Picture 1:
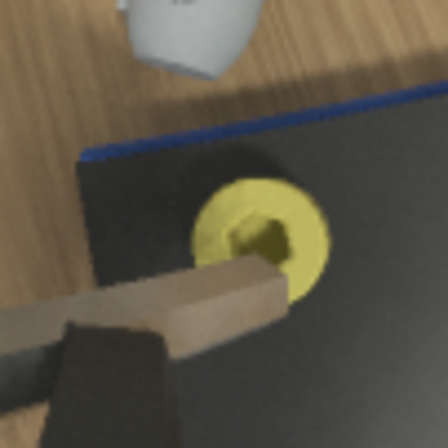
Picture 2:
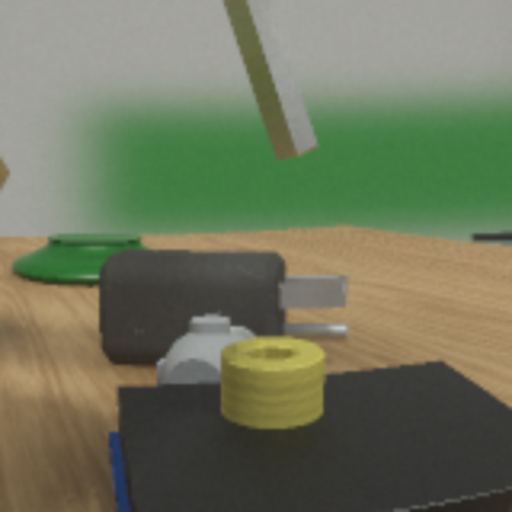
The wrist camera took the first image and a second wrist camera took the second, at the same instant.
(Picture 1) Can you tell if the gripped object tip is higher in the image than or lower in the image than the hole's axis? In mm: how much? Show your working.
Tip at [257, 291], hole at [258, 244]
Gap along the axis ≈ 33.4 mm
Pushed straight in, it lands at [287, 267]
Its miss has a component of 22.3 px toward the bottom of the picture
Scale that way ≈ 7.71 px/mm
Offset = 22.3 / 7.71 = 2.9 mm
Answer: Lower, 2.9 mm
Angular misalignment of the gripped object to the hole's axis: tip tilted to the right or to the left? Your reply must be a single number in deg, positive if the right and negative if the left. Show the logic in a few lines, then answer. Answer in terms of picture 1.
Tip at [257, 291]
30 mm back along its center line: [88, 342]
If it were straight, that would be at [209, 328]
The difference has a component of 125.7 px to the left
At about 13.31 px/mm, that's 125.7 / 13.31 = 9.4 mm
Its back end leans asin(9.4 / 30) = 18° that way, so its tip points to the right
Answer: 18
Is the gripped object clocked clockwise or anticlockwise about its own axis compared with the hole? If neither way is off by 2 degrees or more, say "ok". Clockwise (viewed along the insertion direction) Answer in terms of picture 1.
Clockwise
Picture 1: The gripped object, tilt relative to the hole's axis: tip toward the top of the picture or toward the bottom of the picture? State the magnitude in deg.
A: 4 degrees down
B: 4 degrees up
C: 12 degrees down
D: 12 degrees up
B
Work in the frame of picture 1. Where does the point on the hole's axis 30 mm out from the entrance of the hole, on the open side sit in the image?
[224, 259]
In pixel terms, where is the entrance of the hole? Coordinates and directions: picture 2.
[272, 351]
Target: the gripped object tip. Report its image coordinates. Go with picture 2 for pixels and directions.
[296, 152]
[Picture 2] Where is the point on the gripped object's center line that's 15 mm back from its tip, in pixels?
[266, 62]
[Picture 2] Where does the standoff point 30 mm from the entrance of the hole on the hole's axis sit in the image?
[272, 172]
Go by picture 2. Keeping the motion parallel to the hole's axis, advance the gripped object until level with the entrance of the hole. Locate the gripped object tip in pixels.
[295, 356]
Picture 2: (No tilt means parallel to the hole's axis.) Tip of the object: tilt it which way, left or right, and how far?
18° to the left
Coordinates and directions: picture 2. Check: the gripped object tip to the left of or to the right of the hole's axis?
Right
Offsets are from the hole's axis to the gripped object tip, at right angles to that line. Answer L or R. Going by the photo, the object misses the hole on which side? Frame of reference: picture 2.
R
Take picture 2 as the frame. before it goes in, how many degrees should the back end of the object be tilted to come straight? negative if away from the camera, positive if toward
-5°
